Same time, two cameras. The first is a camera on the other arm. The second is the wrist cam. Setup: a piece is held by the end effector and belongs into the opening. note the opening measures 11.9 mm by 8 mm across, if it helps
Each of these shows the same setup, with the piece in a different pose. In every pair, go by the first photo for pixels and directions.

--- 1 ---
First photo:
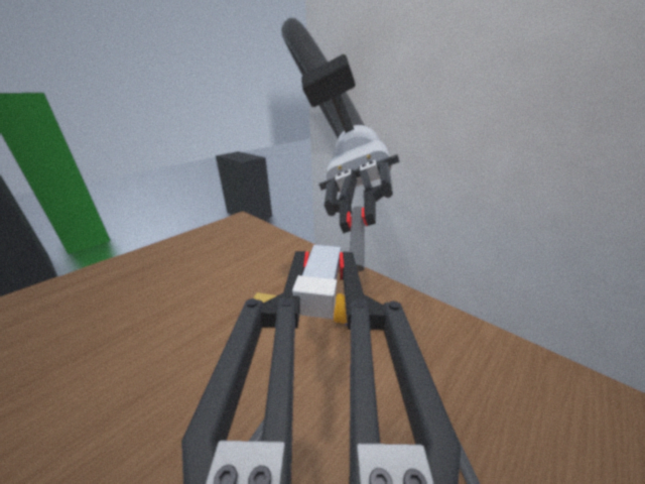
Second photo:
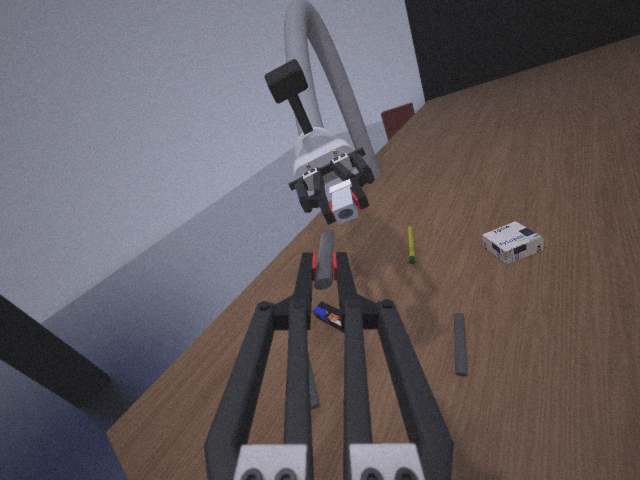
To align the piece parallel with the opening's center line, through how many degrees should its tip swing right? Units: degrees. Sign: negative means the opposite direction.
-3

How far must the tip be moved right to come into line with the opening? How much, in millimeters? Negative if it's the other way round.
-19
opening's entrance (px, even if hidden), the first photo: [326, 254]
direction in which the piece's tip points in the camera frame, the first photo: [-0.12, 0.62, -0.78]

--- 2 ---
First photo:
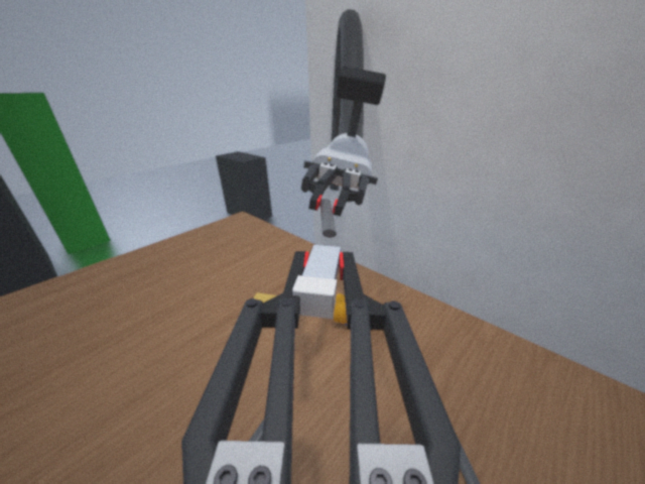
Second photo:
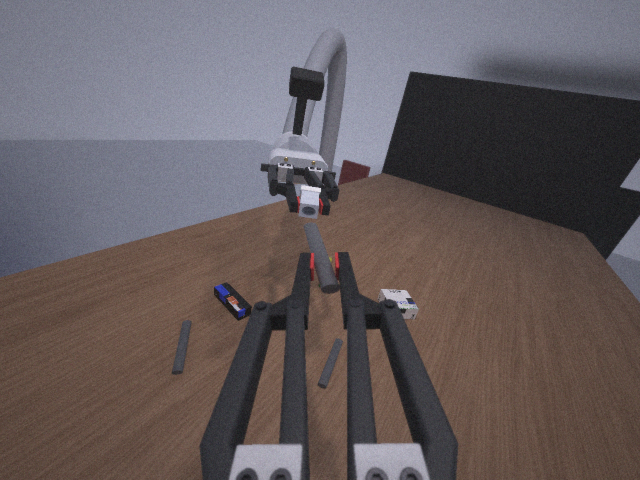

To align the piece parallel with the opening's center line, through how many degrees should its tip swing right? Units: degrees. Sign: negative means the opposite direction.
-10

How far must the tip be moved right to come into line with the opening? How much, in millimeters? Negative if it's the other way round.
2
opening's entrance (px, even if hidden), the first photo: [326, 254]
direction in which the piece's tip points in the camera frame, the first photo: [0.03, 0.45, -0.89]

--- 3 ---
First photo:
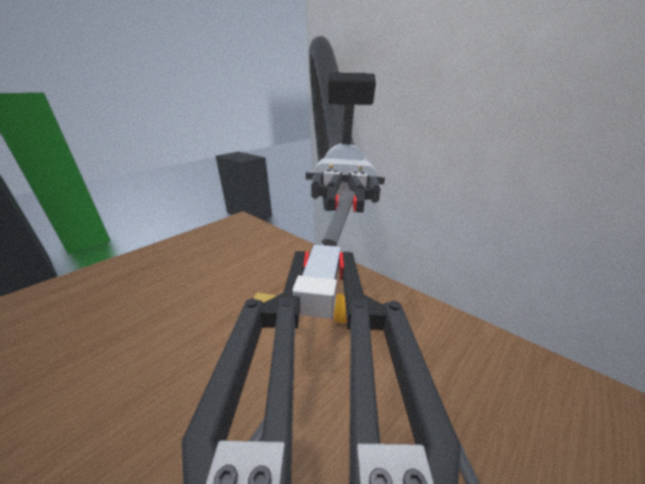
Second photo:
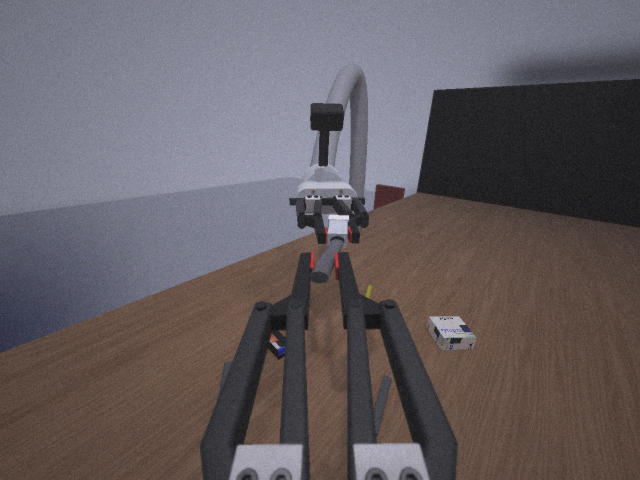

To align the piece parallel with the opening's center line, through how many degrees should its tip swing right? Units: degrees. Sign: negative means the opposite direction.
4
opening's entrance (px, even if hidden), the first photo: [326, 254]
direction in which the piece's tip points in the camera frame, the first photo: [-0.26, 0.58, -0.77]
